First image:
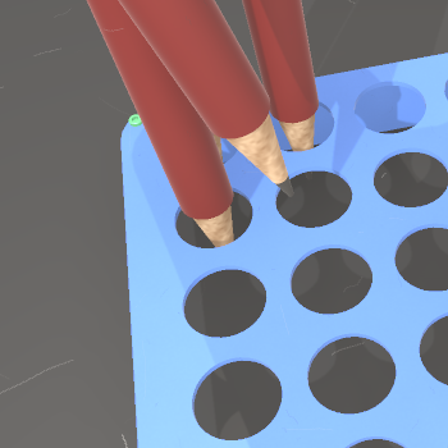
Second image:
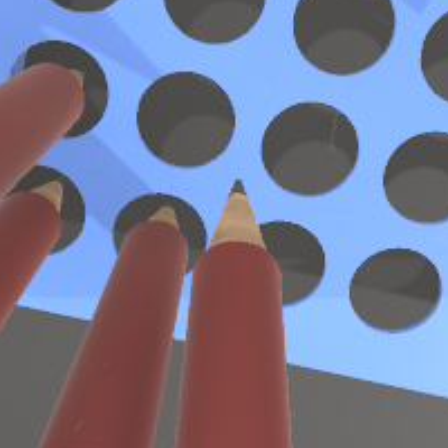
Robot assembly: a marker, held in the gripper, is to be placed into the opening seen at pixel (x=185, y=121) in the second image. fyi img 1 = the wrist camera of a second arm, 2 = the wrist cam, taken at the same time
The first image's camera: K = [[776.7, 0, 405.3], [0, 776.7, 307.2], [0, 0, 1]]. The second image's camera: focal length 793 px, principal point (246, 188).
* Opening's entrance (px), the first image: (313, 196)
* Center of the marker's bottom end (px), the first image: (291, 194)
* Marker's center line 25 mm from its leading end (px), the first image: (255, 138)
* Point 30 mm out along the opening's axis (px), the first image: (298, 125)
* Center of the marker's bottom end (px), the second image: (238, 182)
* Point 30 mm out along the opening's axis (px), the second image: (174, 153)
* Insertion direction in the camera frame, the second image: [0.00, -0.29, 0.96]
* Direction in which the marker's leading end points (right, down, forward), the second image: [0.00, -0.48, 0.88]
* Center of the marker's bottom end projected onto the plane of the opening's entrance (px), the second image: (239, 158)
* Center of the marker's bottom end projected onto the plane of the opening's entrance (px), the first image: (301, 237)
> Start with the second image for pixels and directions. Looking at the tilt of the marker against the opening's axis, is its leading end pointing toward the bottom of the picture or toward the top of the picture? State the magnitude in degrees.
11.9 degrees up
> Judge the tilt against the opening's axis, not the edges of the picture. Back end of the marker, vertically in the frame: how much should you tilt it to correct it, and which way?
11.9°, up
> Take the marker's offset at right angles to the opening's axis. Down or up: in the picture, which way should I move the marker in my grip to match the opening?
up
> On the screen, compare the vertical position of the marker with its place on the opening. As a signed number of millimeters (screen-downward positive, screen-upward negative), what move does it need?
-9.0 mm
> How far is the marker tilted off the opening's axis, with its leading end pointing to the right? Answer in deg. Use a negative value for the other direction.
0.0
